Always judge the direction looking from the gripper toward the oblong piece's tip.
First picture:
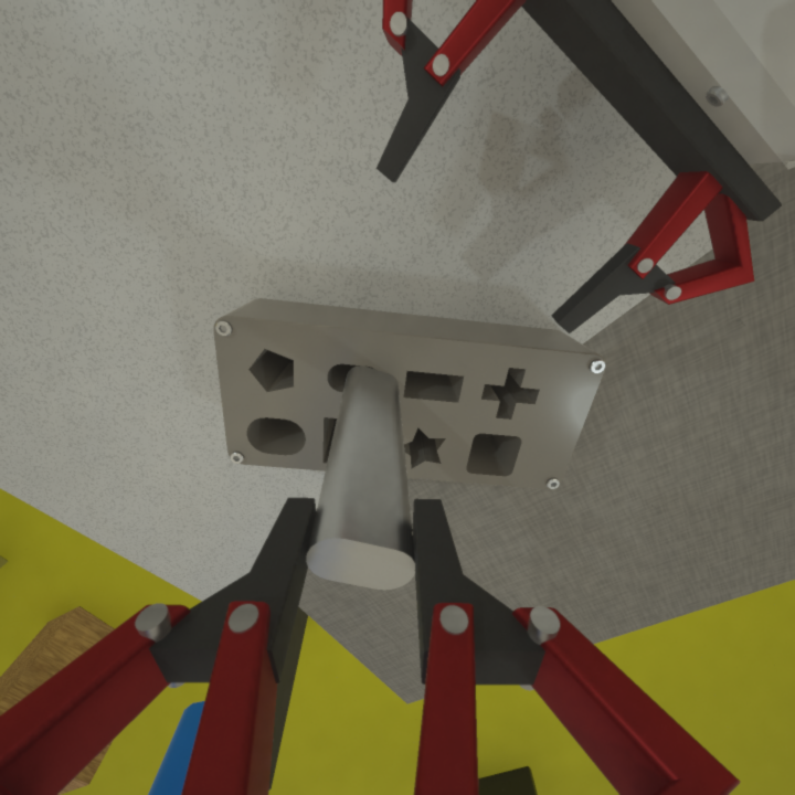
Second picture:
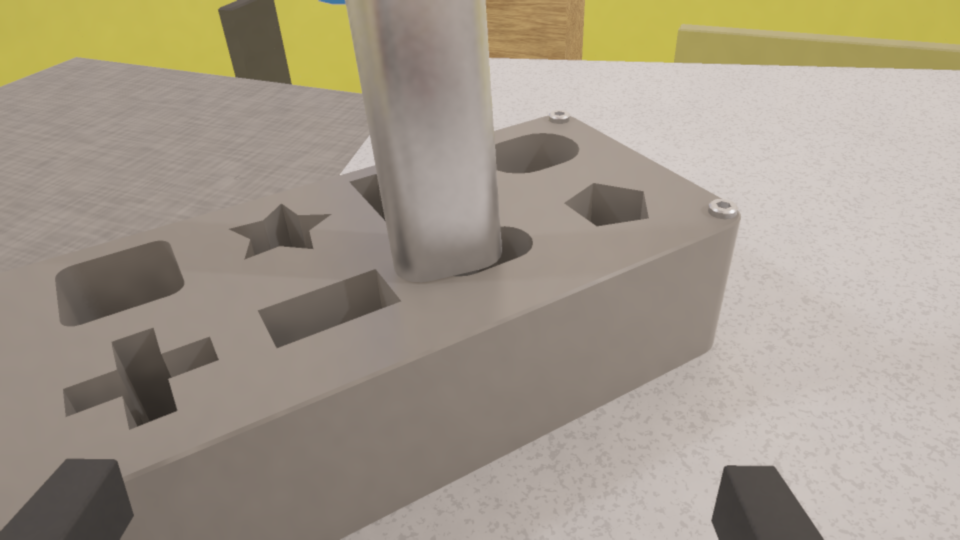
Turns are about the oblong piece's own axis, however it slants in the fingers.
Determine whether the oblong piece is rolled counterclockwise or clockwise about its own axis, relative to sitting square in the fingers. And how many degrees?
Clockwise, 19°

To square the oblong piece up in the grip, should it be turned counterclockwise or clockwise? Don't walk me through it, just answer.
Counterclockwise
